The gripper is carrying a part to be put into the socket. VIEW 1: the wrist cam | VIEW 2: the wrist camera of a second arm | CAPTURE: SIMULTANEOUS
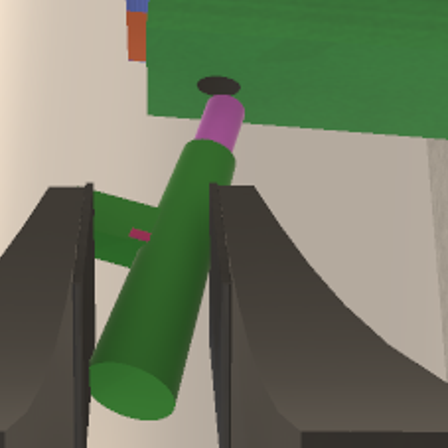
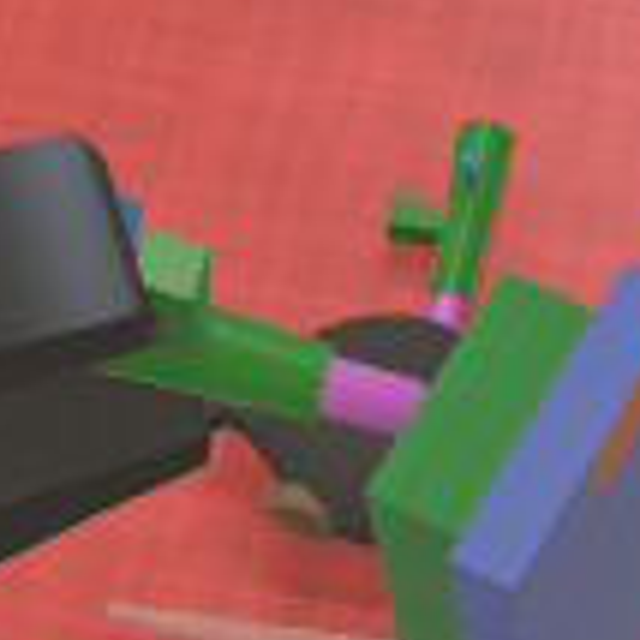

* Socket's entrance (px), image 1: (218,86)
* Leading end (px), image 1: (226,107)
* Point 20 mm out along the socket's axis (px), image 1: (205,271)
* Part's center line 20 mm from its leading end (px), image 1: (173,262)
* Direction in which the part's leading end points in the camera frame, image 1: [0.29, -0.62, 0.73]
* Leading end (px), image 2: (420,412)
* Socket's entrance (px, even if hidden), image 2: (454,416)
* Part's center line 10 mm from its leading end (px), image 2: (282,371)
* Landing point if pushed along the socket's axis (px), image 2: (452,427)
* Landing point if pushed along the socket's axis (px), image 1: (227,85)

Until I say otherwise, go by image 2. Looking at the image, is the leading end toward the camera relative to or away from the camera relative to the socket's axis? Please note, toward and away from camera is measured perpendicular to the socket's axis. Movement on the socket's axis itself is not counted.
Away

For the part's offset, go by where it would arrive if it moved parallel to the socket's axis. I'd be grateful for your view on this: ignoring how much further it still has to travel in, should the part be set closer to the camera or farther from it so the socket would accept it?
closer

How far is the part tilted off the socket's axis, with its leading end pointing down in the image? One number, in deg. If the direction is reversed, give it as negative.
-9

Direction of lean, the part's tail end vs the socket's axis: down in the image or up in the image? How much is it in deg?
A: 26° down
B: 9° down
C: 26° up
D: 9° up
B

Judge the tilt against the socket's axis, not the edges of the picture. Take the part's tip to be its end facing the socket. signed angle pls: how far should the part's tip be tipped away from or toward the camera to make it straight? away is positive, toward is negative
-17°

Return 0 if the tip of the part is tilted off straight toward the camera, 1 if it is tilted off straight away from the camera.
1

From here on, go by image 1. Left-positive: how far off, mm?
-0.9 mm

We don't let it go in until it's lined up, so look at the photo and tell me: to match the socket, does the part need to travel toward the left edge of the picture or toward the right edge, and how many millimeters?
Toward the left edge, 0.9 mm
